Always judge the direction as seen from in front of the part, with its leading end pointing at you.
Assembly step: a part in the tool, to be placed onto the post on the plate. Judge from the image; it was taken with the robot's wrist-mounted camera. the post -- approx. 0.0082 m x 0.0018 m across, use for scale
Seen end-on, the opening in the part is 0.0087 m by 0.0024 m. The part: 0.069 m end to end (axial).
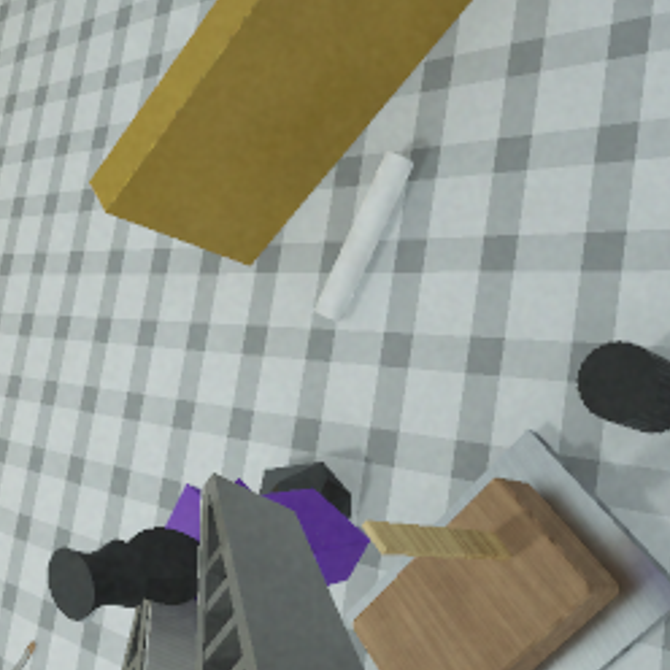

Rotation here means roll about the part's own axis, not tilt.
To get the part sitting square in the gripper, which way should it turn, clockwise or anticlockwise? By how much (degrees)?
10° anticlockwise
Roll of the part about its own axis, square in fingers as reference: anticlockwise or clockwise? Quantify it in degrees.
10° clockwise
